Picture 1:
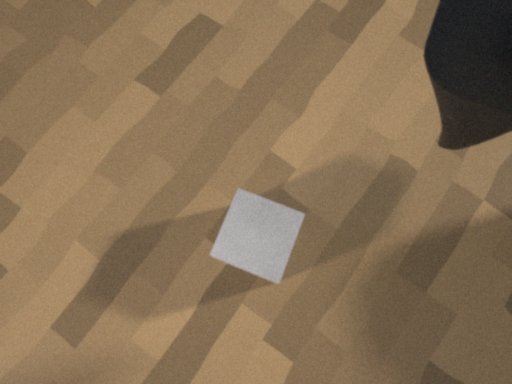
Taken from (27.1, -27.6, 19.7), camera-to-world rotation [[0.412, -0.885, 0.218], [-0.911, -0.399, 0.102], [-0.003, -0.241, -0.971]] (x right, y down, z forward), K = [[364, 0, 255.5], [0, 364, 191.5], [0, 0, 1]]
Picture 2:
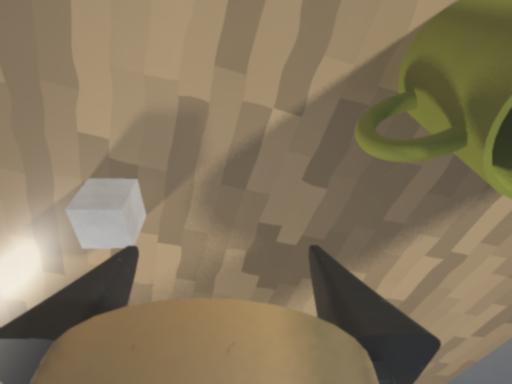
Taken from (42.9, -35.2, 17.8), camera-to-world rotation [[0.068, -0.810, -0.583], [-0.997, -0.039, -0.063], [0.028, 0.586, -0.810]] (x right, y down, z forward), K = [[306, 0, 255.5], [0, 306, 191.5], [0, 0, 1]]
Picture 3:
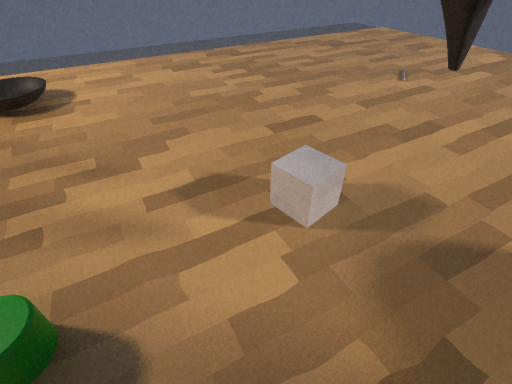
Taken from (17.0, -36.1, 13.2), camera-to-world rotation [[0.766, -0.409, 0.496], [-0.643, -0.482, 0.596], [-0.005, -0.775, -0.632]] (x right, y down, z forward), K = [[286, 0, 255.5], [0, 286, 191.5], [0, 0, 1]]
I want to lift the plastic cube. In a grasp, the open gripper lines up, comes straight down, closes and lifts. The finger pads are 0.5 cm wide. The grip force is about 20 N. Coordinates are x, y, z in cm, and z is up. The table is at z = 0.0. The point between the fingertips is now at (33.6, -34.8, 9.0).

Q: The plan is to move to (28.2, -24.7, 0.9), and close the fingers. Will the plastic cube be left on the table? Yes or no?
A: Yes

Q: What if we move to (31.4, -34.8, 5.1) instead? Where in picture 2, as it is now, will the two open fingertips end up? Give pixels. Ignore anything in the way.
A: (165, 225) and (290, 225)
